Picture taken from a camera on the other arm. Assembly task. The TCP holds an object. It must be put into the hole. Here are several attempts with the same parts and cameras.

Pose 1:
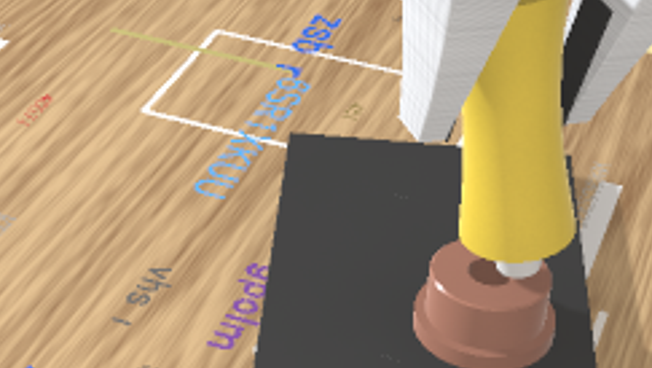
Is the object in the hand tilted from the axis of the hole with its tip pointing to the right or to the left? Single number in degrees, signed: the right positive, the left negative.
+9

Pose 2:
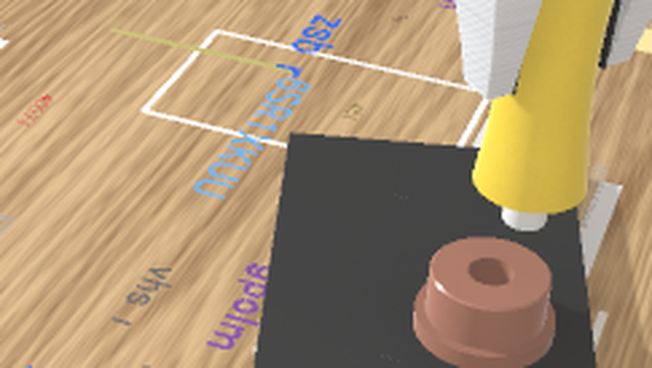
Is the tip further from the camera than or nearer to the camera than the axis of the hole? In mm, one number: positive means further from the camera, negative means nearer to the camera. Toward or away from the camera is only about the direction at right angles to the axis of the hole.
+9
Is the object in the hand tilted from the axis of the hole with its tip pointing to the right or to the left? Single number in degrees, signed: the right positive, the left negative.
0

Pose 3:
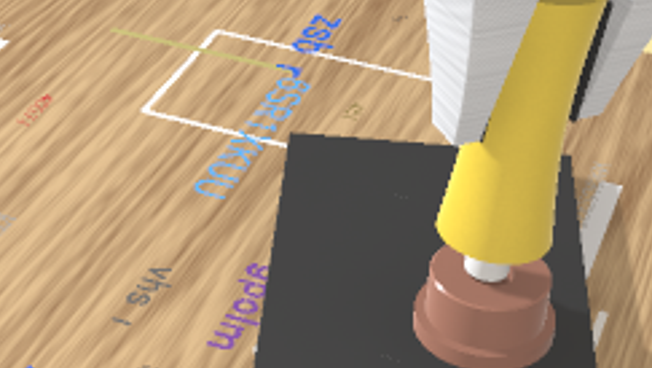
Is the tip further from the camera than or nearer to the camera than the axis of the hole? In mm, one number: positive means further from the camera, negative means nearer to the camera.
-2
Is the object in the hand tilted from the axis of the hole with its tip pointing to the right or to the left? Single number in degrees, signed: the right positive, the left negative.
-3
